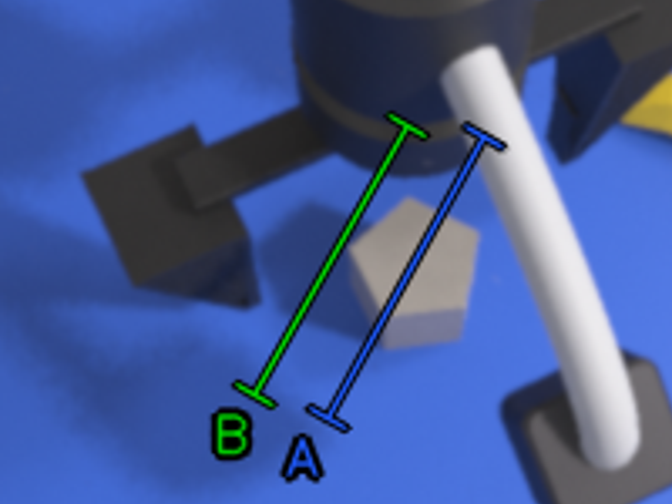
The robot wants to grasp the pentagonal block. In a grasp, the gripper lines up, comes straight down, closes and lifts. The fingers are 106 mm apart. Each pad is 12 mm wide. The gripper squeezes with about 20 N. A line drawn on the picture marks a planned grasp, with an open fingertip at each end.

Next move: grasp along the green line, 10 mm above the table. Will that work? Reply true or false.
false
